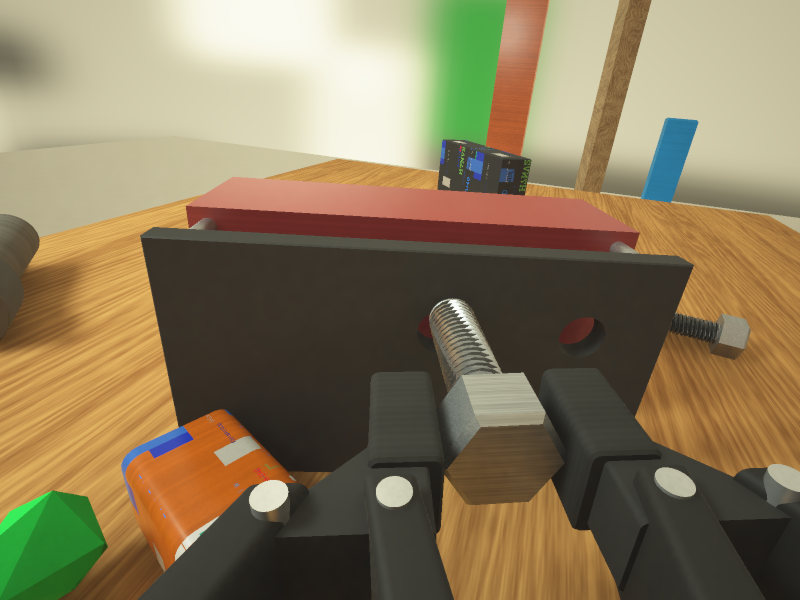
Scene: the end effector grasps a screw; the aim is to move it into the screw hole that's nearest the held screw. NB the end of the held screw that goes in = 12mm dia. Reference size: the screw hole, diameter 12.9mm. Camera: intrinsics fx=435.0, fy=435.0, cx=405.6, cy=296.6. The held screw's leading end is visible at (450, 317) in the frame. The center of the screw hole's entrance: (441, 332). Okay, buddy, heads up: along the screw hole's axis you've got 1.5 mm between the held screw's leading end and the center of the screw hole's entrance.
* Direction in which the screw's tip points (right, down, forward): [-0.08, -0.42, 0.90]
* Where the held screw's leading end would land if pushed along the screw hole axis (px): (450, 315)
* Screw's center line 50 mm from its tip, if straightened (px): (495, 469)
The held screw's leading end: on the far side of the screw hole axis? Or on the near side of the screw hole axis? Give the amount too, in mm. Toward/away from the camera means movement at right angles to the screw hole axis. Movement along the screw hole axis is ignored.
Near side, 4.5 mm
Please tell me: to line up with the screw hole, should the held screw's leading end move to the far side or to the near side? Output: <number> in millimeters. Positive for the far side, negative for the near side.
4.5
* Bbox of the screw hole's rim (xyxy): [417, 311, 464, 352]
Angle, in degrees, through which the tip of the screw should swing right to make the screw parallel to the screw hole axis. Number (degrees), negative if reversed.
2
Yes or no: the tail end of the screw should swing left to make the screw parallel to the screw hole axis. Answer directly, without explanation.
Yes
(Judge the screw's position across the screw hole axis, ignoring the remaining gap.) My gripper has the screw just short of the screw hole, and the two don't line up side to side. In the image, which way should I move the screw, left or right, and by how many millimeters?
Left, 3.5 mm
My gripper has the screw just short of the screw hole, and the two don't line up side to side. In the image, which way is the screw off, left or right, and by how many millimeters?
Right, 3.5 mm
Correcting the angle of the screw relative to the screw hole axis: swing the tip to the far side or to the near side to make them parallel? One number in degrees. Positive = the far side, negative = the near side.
-1
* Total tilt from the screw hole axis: 2°
